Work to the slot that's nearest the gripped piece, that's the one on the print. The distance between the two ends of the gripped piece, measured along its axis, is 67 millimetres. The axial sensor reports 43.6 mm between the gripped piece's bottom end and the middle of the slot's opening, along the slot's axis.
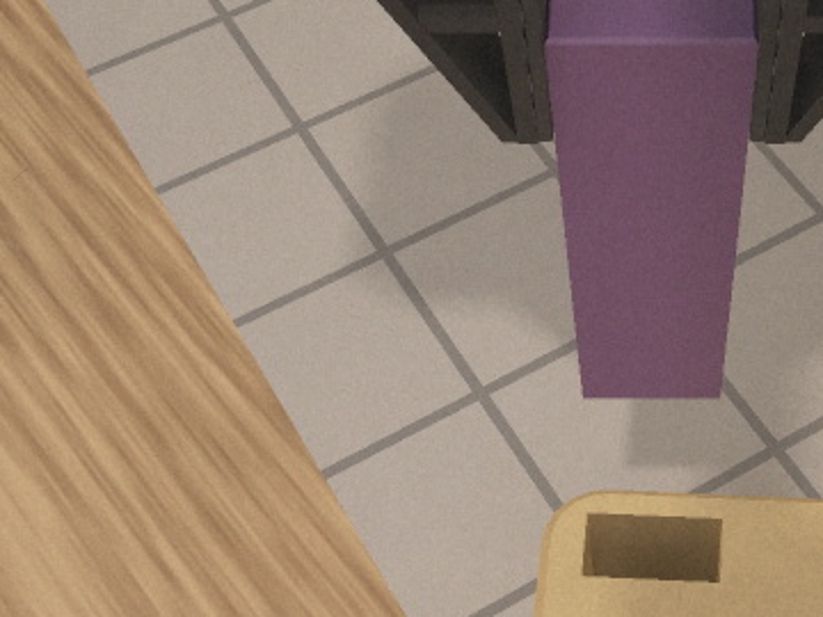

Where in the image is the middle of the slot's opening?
(652, 547)
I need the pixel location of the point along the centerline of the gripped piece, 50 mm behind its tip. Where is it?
(651, 133)
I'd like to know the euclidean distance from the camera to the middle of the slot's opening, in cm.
20.9 cm
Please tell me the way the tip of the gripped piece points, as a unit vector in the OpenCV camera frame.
[0.00, 0.38, 0.92]
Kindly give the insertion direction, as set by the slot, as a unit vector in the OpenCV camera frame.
[0.01, 0.48, 0.88]
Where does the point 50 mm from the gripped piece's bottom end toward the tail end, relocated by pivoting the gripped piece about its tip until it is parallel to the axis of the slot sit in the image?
(648, 91)
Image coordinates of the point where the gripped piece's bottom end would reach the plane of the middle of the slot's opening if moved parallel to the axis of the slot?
(653, 525)
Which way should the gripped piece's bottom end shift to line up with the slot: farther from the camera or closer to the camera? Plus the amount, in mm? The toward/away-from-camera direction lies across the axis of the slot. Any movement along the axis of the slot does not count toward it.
closer, 4 mm
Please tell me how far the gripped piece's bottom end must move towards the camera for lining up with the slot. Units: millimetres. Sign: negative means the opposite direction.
4
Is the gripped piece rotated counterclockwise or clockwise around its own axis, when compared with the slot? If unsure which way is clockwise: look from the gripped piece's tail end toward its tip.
counterclockwise
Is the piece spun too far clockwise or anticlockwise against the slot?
anticlockwise
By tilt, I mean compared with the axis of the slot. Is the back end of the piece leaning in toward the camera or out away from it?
toward
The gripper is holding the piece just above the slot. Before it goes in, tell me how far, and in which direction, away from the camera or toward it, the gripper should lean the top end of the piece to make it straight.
6 degrees, away from the camera
